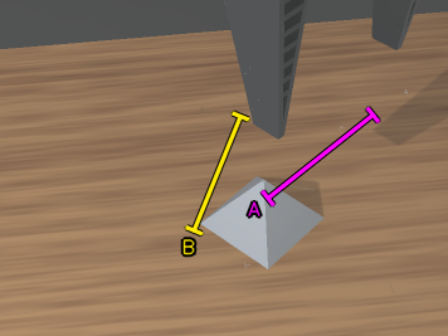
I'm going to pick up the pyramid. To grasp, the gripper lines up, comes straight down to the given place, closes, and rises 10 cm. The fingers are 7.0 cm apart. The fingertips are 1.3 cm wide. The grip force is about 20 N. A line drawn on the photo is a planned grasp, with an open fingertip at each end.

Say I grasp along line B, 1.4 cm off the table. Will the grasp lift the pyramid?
No
